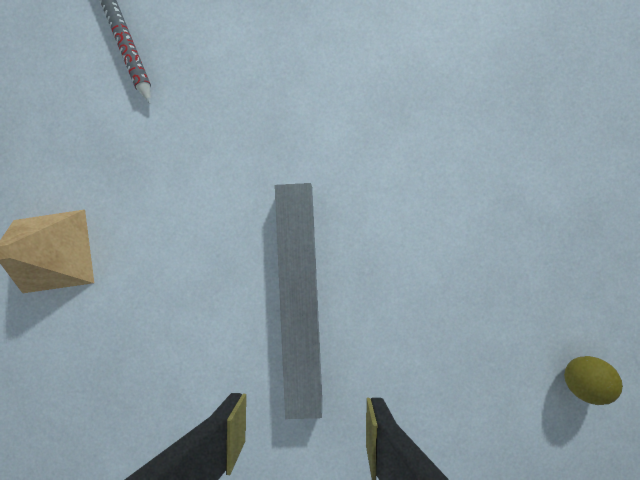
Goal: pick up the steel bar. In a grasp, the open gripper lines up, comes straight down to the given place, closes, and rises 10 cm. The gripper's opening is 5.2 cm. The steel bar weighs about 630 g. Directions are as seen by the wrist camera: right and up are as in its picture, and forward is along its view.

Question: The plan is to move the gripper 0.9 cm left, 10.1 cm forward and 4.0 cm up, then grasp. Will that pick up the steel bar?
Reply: Yes

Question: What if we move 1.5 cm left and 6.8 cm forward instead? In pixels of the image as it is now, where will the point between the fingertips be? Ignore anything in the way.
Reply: (286, 362)

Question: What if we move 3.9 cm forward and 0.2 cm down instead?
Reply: (308, 385)
